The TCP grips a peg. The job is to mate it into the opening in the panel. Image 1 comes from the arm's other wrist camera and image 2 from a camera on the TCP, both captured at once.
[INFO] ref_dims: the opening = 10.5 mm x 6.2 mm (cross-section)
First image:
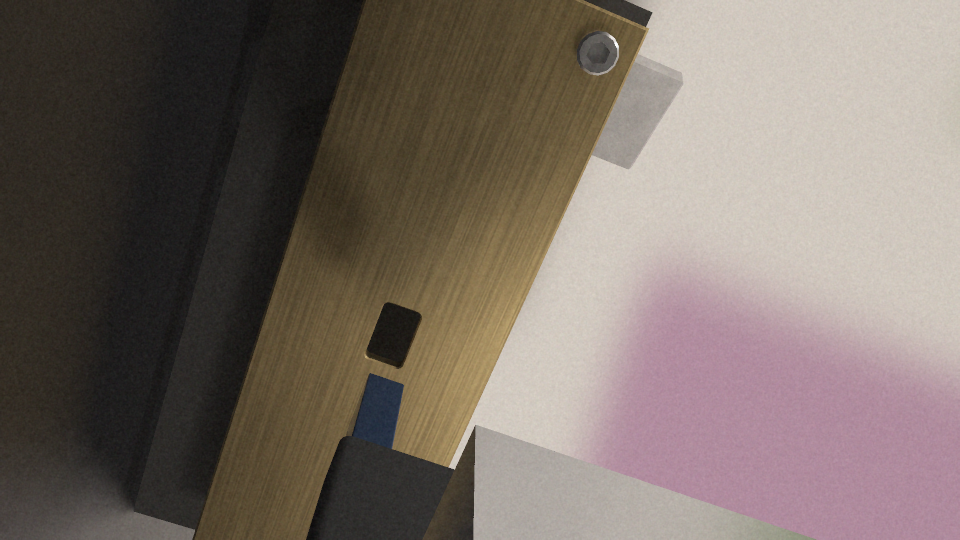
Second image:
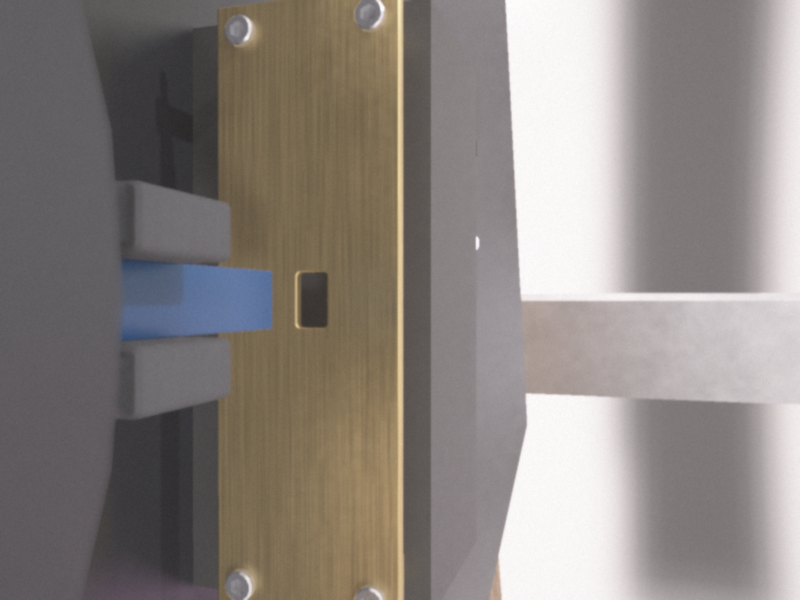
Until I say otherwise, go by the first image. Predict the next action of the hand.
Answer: It's lined up and straight, so slide it straight in.
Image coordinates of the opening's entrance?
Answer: (392, 336)
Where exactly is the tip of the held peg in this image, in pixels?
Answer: (376, 405)
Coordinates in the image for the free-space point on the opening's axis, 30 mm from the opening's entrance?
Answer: (366, 446)
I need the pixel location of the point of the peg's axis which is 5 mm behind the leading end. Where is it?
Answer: (371, 426)
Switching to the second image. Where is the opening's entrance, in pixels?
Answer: (311, 299)
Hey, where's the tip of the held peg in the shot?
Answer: (258, 299)
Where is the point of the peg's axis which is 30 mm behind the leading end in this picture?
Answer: (137, 299)
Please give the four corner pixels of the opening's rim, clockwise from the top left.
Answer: (296, 272), (327, 271), (327, 328), (296, 327)
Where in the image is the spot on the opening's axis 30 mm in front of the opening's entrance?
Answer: (228, 300)
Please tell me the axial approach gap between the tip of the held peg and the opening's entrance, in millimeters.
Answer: 20.7 mm
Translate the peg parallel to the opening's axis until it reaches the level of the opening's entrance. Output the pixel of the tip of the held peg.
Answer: (311, 299)
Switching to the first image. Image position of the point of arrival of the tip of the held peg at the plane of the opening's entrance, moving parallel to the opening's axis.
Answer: (392, 335)
